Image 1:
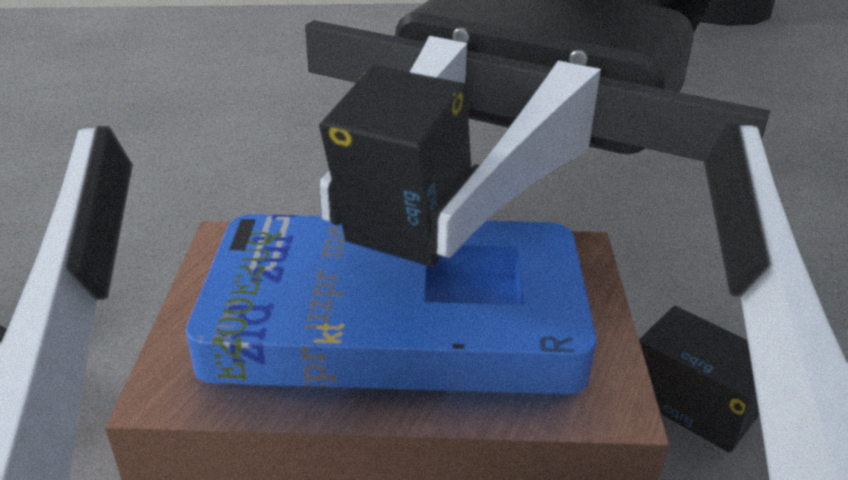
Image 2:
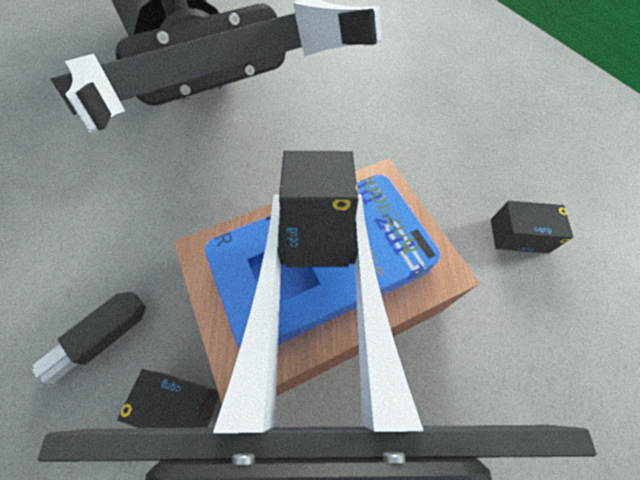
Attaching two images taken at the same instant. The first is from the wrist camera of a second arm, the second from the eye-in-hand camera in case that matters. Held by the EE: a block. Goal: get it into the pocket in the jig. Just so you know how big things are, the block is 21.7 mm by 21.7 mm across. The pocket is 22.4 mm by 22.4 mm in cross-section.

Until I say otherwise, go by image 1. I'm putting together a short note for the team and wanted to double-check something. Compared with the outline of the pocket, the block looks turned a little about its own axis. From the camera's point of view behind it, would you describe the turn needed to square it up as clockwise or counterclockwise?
Counterclockwise
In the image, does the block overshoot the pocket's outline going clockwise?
Yes.
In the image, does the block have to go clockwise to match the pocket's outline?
No.
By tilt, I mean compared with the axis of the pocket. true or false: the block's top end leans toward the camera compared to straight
true
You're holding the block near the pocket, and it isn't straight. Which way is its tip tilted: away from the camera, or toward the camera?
away
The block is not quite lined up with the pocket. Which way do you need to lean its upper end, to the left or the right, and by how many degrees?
To the right, 6°
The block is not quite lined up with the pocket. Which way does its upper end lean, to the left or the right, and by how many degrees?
To the left, 6°
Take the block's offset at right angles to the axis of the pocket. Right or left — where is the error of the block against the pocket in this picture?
Left
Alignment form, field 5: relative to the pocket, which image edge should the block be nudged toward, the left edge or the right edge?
Right edge
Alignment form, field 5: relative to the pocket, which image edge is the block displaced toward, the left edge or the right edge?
Left edge
